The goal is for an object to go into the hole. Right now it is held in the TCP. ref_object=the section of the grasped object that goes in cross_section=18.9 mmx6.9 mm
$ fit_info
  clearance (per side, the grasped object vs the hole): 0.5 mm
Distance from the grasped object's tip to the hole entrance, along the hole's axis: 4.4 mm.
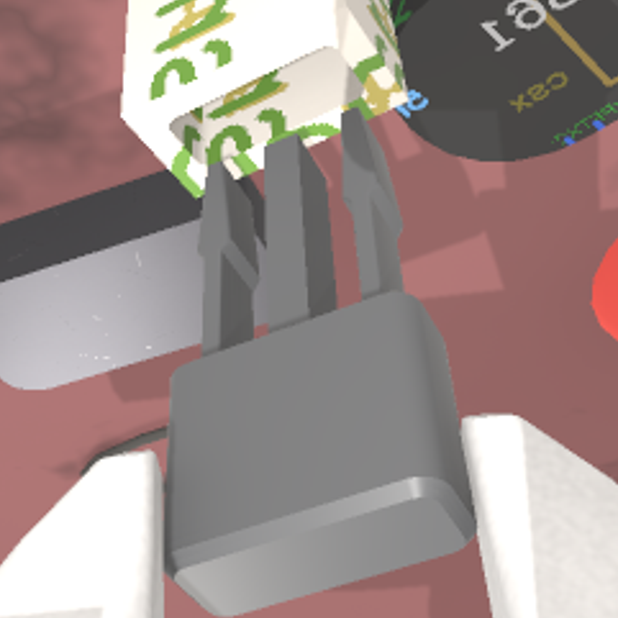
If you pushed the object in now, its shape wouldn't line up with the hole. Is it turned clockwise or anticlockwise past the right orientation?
It's turned clockwise past it.

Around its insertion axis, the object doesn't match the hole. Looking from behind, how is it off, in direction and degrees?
Clockwise by 4°

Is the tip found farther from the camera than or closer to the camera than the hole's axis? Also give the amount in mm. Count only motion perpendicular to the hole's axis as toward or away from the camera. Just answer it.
Farther, 3.5 mm

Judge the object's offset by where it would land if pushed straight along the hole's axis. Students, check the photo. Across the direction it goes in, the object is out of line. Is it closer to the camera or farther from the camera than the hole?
Farther

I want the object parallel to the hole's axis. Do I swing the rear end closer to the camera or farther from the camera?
Farther

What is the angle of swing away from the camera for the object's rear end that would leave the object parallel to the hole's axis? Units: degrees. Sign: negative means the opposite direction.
3

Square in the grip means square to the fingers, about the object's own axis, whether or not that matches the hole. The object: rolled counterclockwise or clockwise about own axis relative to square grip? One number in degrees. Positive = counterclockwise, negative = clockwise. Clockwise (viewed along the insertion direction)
22

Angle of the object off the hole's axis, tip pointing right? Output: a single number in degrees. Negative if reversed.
1

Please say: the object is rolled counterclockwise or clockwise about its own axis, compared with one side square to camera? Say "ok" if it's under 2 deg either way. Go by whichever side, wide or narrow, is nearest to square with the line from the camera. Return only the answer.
Counterclockwise
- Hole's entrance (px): (265, 108)
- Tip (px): (295, 160)
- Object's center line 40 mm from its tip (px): (315, 497)
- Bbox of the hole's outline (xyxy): [163, 41, 368, 170]
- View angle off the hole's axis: 40 deg
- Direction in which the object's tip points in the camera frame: [-0.05, -0.66, 0.75]
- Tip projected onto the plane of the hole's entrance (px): (292, 131)
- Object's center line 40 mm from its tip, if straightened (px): (328, 511)
